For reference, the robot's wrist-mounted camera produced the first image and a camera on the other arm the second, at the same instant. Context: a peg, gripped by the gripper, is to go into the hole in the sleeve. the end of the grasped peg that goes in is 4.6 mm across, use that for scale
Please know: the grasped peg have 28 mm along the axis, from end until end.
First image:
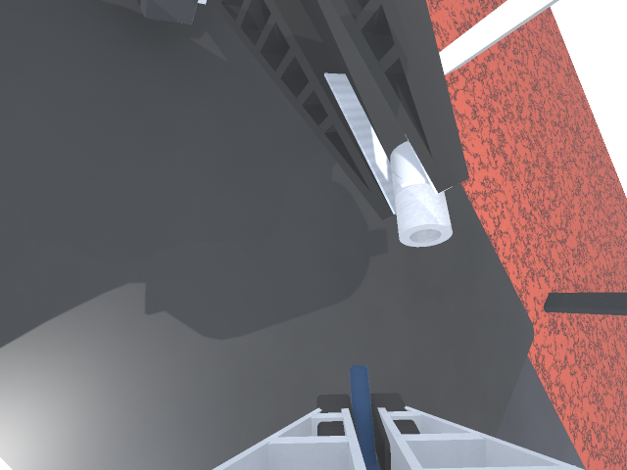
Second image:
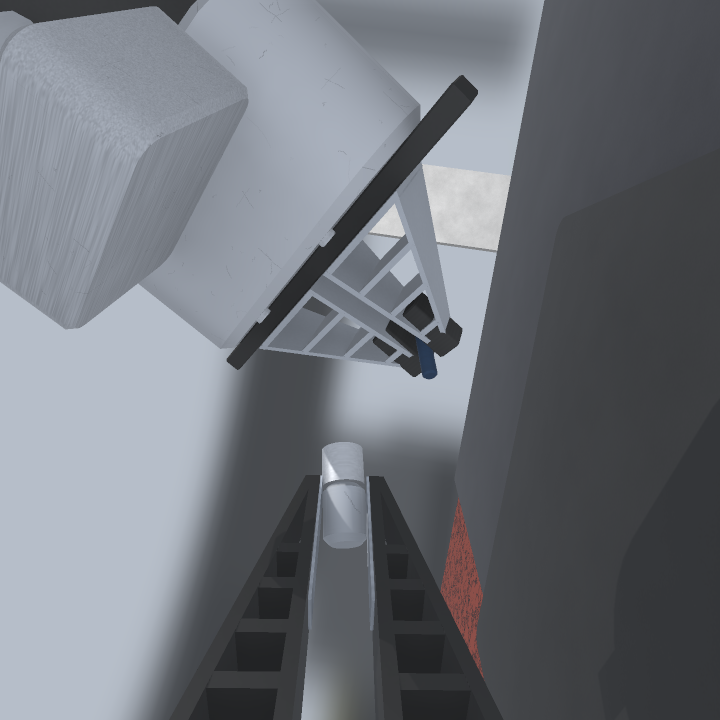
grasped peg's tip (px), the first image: (358, 365)
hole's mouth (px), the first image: (425, 236)
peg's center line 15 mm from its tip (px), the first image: (364, 437)
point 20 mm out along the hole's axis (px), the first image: (440, 334)
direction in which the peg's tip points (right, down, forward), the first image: [-0.02, -0.89, 0.45]
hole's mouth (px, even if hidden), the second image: (342, 450)
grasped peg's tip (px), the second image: (430, 376)
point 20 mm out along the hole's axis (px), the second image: (339, 384)
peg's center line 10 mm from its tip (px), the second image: (425, 349)
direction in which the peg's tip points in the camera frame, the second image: [0.08, 0.81, -0.58]
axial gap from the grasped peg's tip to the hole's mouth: 24 mm
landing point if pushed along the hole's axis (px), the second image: (441, 451)
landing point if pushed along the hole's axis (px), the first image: (355, 274)
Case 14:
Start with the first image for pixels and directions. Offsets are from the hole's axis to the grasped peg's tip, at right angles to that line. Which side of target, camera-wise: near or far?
Far.
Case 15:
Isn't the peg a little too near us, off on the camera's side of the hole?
No
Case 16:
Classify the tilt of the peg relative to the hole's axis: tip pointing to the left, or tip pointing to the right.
left
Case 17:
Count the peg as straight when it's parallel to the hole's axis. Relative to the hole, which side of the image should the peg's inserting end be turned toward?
Right
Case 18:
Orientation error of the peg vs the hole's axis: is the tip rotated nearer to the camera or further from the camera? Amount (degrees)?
nearer, 1 degree
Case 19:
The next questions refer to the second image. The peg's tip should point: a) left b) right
a
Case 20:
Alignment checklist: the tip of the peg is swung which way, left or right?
right
